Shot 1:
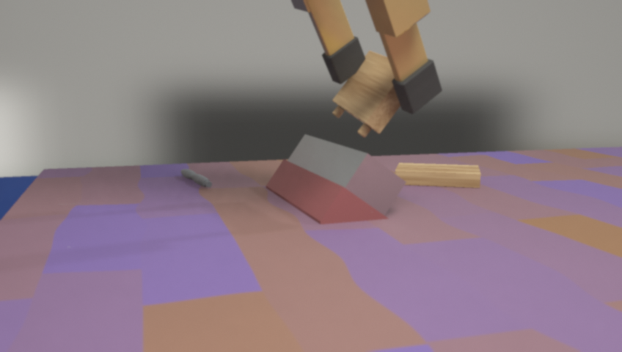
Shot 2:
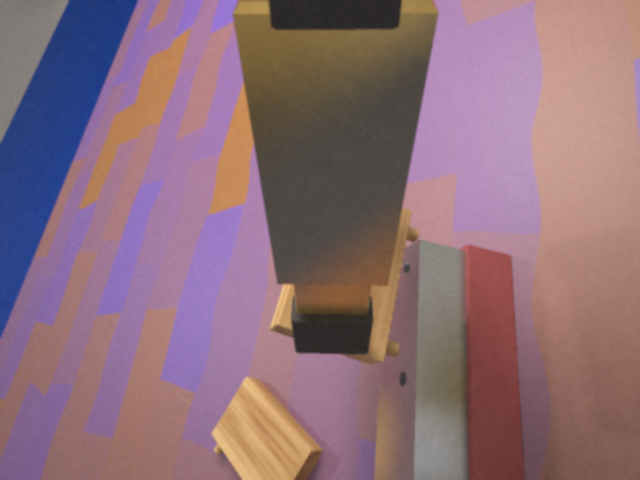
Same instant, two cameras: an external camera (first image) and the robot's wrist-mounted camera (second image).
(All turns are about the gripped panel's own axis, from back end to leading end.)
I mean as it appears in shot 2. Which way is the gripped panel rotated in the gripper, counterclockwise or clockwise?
Clockwise
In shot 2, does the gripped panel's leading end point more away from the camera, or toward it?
Away
